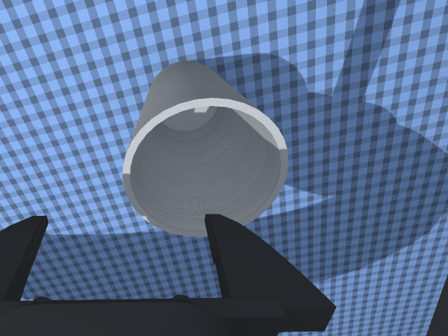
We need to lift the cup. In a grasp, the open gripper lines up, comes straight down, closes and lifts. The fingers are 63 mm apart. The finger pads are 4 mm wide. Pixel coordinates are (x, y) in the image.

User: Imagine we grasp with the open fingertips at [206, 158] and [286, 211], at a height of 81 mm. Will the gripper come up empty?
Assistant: No
